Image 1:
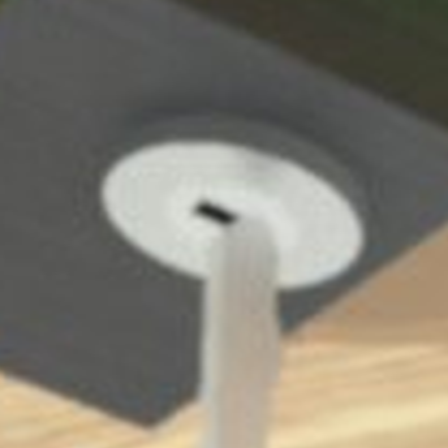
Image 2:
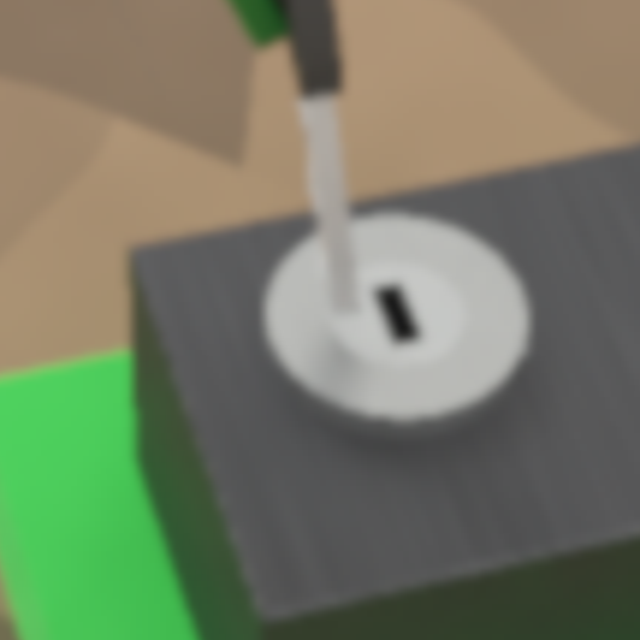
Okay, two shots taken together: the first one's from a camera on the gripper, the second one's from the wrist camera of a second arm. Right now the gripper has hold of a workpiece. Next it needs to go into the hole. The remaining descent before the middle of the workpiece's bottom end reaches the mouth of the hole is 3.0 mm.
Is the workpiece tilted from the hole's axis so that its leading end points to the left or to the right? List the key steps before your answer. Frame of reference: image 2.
Leading end at (344, 308)
30 mm back along its center line: (311, 64)
If it were straight, that would be at (358, 86)
The difference has a component of 49.7 px to the left
At about 11.25 px/mm, that's 49.7 / 11.25 = 4.4 mm
Its rear end leans asin(4.4 / 30) = 8° that way, so its leading end points to the right
So: Right
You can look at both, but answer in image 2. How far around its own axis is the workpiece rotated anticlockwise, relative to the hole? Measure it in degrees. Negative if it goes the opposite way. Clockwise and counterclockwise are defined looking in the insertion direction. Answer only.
-8
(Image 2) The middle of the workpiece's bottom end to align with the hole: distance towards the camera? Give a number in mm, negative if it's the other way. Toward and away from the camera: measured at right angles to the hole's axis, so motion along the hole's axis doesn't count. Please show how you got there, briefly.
Image 2: leading end at (344, 308), hole at (397, 314)
Image 1: leading end at (248, 222), hole at (231, 220)
Let g be the gap along the axis, d the offset away from image 2's camera, and s the offset to the right in image 2
s ≈ -5.2 mm
In image 2 it looks 0.2 mm out along the axis: 0.65 g + 0.76 d + 0.01 s = 0.2
In image 1 it looks 1.6 mm across the axis (right is positive): 0.76 d - 0.65 s = 1.6
Solving: g = 3.1 mm, d = -2.3 mm
So: -2.3
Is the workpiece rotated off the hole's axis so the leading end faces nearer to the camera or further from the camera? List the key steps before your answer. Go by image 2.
If it were straight, the workpiece would be seen about 41° from end-on
It's seen about 47° from end-on
Its rear end leans 47 - 41 = 6° further from the camera, so its leading end points nearer to the camera
So: Nearer
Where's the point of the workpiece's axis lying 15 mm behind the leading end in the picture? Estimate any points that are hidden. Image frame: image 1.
(244, 363)
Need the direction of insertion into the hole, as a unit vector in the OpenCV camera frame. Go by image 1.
[0.20, -0.87, 0.45]
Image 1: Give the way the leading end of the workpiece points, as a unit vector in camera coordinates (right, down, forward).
[0.04, -0.87, 0.49]
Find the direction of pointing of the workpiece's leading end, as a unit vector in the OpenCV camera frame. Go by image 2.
[0.10, 0.63, 0.77]
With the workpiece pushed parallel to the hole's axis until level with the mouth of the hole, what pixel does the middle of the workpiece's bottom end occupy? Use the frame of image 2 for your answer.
(342, 328)
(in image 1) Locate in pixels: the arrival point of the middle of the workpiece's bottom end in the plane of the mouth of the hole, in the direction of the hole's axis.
(254, 195)
